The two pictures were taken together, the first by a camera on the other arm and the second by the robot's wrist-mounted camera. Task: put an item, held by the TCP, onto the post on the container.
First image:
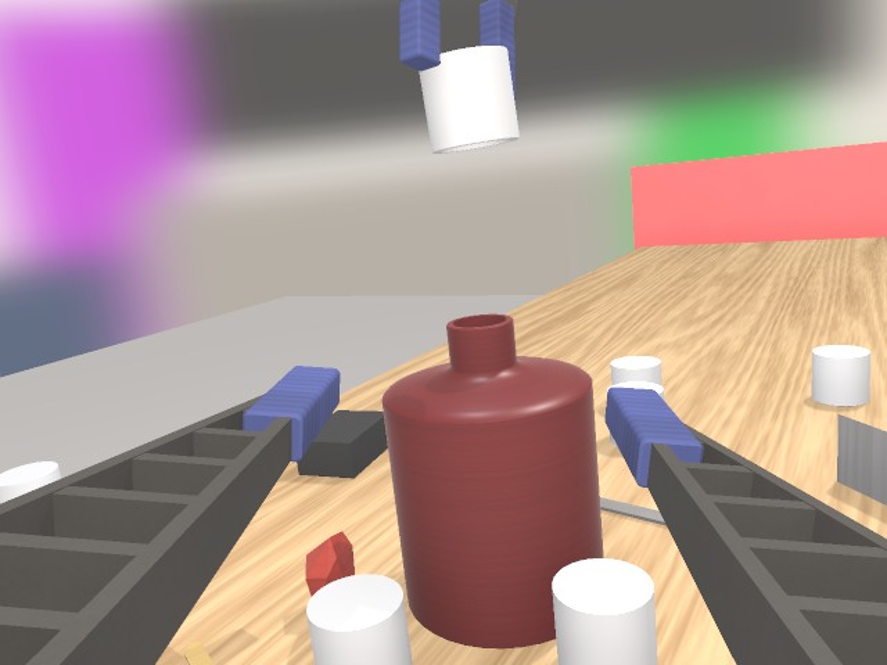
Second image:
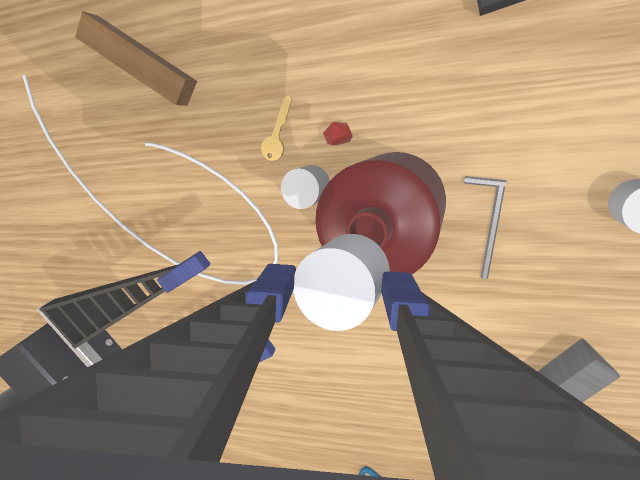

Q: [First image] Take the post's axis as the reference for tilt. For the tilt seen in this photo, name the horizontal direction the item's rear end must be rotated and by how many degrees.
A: Right, 3°
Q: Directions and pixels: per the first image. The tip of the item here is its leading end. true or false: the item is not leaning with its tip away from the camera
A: true
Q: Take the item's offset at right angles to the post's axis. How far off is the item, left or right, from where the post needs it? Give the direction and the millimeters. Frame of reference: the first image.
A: 4.3 mm right
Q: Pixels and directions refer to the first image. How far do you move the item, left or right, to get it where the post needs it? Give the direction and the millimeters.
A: 4.3 mm left
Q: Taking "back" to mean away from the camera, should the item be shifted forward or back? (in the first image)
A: forward
